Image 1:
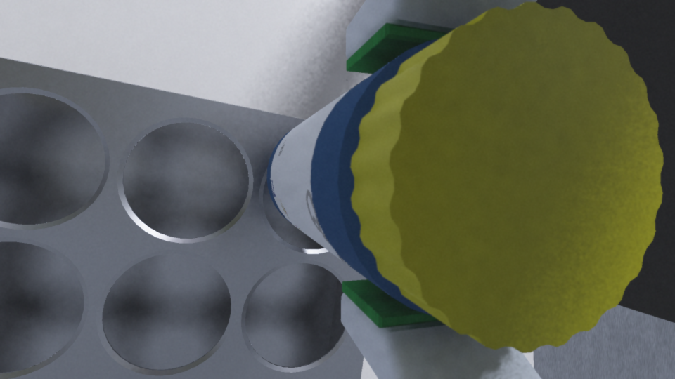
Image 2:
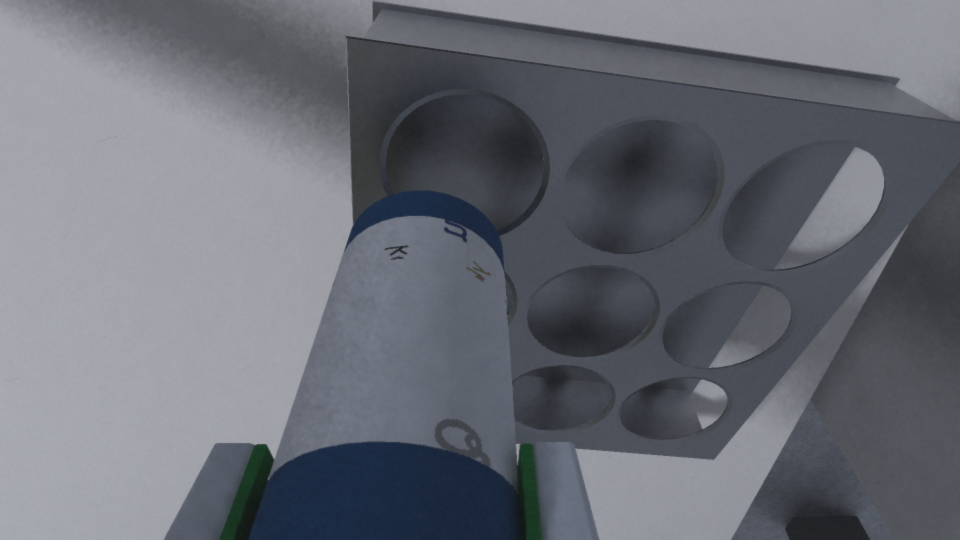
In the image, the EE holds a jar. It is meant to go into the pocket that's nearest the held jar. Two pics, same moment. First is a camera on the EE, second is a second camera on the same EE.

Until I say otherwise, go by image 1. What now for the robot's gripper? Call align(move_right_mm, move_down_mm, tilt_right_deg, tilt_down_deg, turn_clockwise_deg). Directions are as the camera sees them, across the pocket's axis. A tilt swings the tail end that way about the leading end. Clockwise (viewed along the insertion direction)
align(6.9, 10.5, 0, -1, 0)
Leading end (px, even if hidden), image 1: [322, 176]
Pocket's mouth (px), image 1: [316, 197]
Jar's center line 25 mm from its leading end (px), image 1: [340, 177]
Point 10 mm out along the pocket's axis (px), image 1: [321, 198]
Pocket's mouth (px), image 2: [464, 173]
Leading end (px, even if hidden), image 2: [426, 253]
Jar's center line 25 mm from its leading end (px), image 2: [419, 312]
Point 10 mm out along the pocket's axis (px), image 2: [463, 188]
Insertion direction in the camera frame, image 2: [0.01, -0.64, 0.77]
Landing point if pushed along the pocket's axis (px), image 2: [435, 191]
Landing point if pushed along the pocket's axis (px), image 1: [303, 177]
